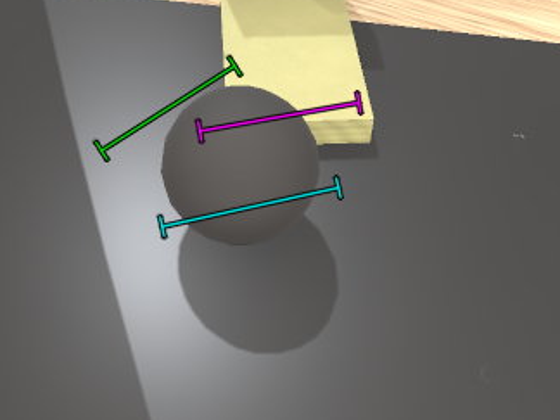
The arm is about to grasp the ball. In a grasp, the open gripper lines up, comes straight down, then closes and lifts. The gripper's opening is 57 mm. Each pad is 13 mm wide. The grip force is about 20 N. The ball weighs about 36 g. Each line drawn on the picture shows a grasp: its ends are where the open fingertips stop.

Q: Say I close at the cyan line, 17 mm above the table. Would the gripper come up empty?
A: No.
